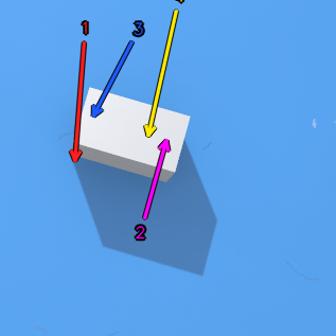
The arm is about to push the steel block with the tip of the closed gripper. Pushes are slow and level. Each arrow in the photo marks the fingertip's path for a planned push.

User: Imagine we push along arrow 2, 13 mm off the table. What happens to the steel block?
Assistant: It slides, and turns counterclockwise by about 30° (seen from above).
